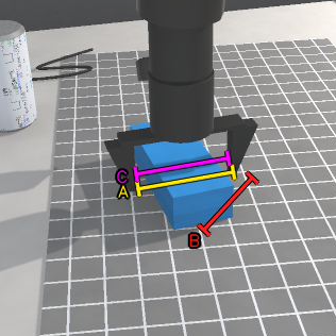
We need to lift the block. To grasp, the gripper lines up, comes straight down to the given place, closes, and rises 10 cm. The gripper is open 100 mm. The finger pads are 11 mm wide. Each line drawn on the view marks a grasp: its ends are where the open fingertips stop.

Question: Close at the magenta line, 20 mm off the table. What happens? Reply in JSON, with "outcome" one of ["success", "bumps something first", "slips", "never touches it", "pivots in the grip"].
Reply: {"outcome": "success"}
